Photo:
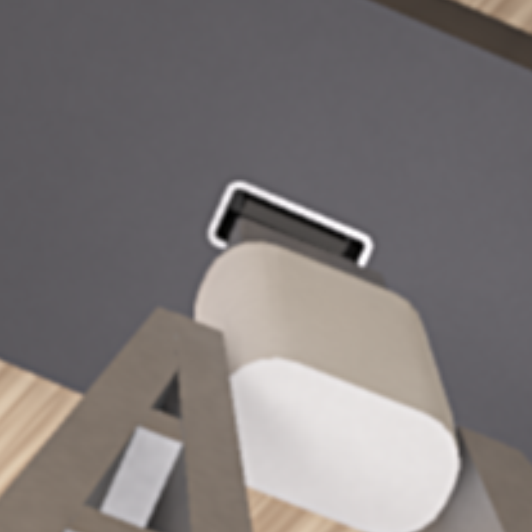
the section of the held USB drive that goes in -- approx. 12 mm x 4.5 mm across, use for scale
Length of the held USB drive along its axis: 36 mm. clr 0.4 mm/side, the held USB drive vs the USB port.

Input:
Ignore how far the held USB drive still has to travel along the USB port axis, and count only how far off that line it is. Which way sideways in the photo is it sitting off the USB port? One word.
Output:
right
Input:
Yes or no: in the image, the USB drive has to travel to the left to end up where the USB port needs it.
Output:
Yes
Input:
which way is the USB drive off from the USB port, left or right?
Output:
right
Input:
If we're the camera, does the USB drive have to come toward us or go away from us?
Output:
away from us
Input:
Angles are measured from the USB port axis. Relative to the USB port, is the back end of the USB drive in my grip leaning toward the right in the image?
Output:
Yes
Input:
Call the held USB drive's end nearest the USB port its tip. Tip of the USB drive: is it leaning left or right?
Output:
Left.
